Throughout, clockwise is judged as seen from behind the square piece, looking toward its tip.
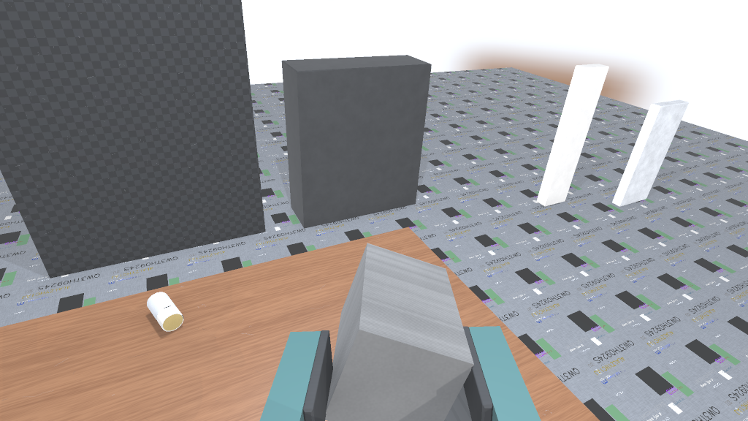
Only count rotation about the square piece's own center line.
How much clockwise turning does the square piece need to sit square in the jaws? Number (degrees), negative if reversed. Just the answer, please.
-22
